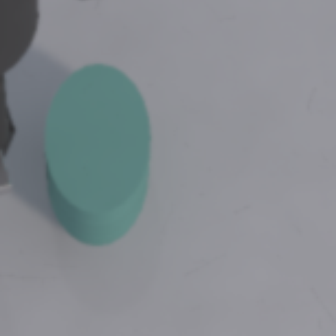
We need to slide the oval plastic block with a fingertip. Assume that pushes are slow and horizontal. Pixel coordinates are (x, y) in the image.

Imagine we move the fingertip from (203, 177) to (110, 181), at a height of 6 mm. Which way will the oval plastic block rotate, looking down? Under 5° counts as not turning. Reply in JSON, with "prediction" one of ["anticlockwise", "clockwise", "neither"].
{"prediction": "clockwise"}
